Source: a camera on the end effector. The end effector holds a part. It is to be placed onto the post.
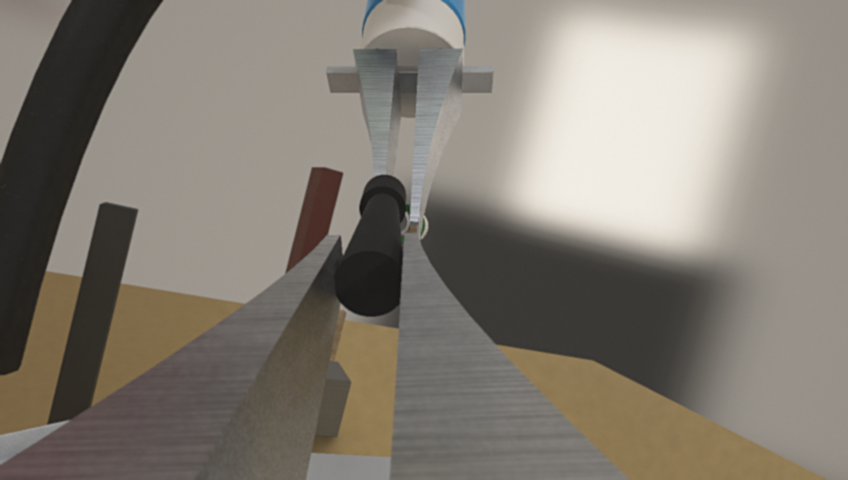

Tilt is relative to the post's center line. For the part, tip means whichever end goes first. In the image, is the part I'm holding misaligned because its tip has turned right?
No
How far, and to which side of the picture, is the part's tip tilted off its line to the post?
4° to the left
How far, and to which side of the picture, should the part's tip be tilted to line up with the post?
4° to the right
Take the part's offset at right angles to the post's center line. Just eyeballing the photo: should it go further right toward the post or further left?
It should go further right.
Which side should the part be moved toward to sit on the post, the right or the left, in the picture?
right
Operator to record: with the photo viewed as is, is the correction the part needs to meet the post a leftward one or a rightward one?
Rightward
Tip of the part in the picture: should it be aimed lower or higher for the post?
lower
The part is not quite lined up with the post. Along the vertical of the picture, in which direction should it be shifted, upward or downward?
Downward
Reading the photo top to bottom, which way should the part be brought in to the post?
Toward the bottom
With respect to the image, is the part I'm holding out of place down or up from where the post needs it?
up
